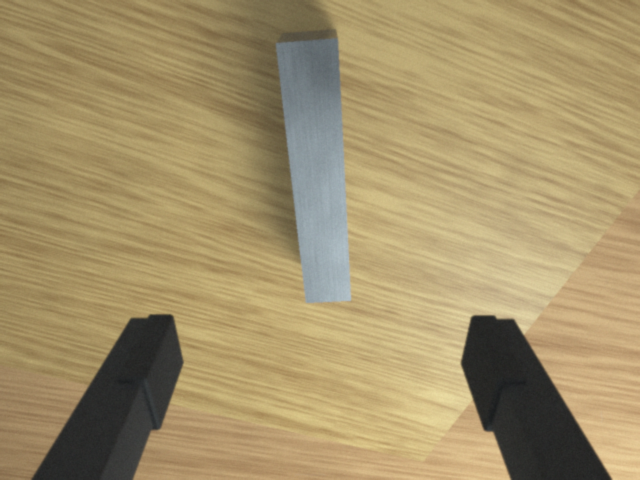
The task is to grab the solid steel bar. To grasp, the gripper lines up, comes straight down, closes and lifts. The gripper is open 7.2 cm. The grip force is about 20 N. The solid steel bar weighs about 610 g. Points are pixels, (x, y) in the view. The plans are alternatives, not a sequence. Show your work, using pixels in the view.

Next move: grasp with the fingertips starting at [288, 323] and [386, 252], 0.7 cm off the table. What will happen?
Way in: clear.
The fingers overlap it by 2.1 cm from their tips.
They only catch its edge, so the first finger pushes it aside.
Answer: A finger catches its edge, and pushes it aside.

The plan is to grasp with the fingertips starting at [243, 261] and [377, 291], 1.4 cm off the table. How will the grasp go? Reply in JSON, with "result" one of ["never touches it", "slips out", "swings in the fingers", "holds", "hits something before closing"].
Way in: clear.
The fingers overlap it by 1.5 cm from their tips.
Width at the pads: 2.5 cm
Once gripped, the pads press on it about 5° from head-on.
Weight: about 610 g
Center of mass: [319, 178], 5.7 cm horizontally from the middle of where it's gripped
That's more twist than the pads can resist.
Answer: {"result": "swings in the fingers"}
